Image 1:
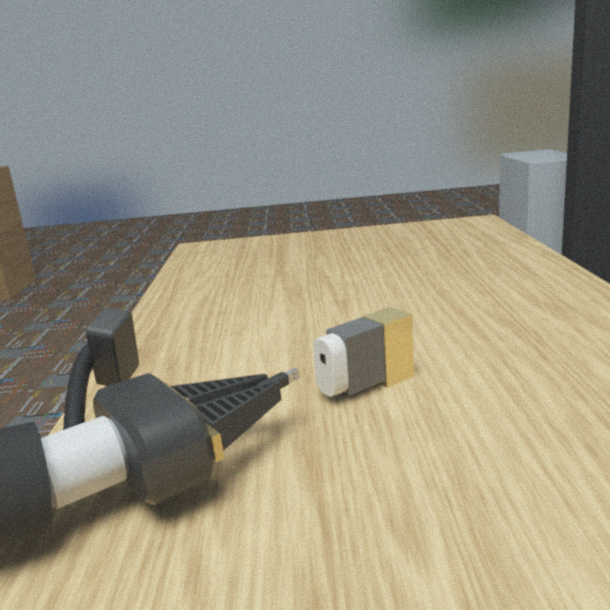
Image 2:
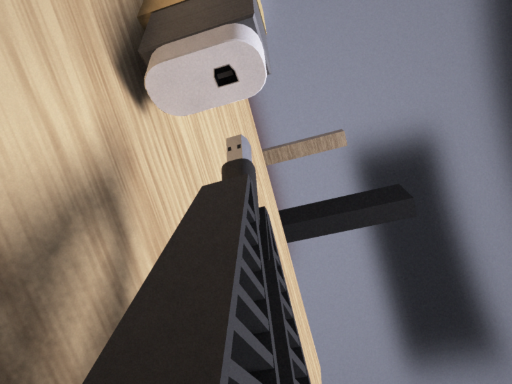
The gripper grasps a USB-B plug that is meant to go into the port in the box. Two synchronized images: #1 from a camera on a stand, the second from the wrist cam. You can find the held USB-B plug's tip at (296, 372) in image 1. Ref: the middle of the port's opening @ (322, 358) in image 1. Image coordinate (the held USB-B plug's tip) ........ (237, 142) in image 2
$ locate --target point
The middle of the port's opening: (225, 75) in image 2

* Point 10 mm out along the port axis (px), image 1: (313, 362)
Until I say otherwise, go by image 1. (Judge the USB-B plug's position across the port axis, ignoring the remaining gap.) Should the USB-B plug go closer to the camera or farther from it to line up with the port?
Farther
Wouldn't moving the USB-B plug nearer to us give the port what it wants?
No
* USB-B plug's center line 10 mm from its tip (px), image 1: (287, 377)
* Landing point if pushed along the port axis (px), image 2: (236, 92)
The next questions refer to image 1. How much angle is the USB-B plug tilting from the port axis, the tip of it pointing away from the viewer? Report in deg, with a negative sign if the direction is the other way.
6
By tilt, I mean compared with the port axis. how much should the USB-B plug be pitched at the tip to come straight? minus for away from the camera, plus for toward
+6°
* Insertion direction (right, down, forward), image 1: [0.82, -0.26, 0.52]
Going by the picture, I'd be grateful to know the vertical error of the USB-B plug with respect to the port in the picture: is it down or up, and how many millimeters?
Down, 2.9 mm
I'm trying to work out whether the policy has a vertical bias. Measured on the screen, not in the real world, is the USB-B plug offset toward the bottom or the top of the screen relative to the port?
Bottom
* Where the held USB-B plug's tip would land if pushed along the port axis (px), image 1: (329, 359)
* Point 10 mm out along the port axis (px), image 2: (224, 89)
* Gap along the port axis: 32.3 mm
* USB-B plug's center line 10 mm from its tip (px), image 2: (238, 163)
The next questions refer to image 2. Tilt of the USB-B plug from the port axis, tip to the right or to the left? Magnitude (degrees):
Left, 1 degree
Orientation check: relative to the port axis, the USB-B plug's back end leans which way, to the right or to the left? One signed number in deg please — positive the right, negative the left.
1
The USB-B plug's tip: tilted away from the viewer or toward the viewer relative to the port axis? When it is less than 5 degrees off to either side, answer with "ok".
Toward
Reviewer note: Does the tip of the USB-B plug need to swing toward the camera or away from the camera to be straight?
The tip needs to swing 8° away from the camera.
